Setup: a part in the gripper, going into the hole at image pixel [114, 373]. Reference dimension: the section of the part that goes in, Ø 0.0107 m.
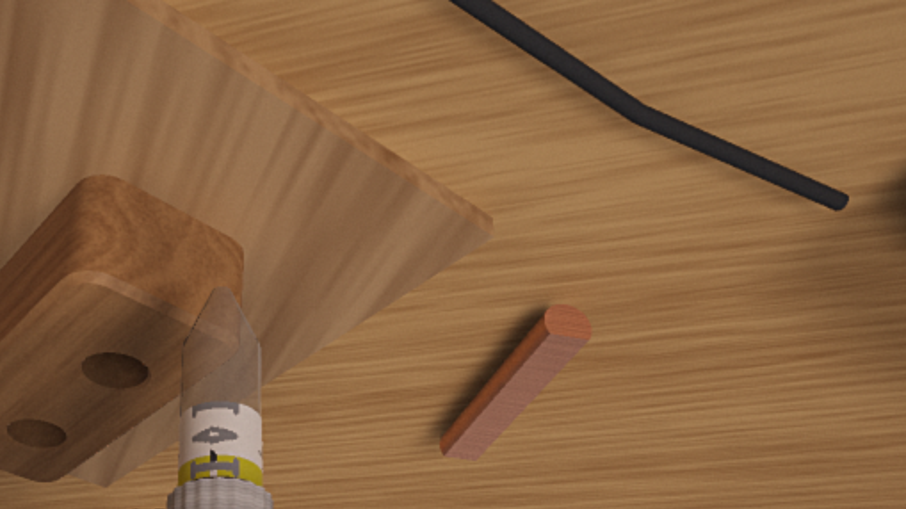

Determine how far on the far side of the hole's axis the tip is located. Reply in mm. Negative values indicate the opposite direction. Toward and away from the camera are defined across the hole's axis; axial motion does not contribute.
-35.8
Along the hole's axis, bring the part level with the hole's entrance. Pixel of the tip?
[224, 249]
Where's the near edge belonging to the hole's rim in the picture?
[115, 354]
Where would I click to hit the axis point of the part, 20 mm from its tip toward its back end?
[220, 414]
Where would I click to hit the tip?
[221, 292]
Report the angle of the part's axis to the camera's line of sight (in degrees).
52
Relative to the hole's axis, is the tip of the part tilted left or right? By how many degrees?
2 degrees left
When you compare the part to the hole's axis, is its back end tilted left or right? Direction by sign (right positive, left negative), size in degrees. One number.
2
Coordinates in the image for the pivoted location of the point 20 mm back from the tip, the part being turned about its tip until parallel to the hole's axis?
[214, 414]
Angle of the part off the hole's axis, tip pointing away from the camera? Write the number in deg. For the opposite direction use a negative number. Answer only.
0
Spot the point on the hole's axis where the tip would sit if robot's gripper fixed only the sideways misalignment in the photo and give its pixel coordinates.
[110, 410]
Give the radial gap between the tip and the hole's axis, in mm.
39.0
